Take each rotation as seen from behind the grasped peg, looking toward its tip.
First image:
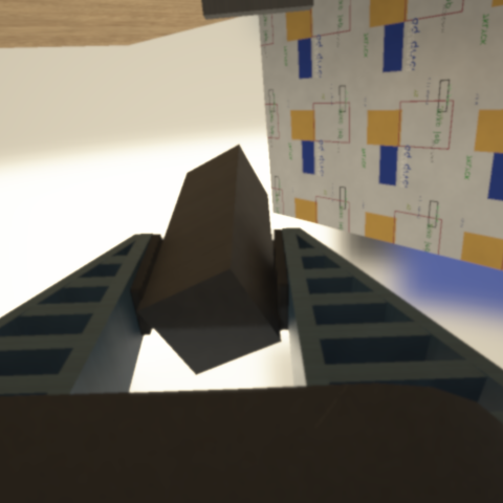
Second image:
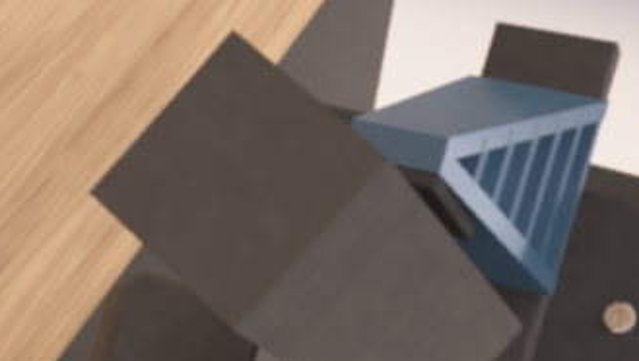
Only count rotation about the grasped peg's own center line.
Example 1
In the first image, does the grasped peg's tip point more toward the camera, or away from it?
away
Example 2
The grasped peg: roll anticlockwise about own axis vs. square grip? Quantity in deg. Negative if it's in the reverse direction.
26
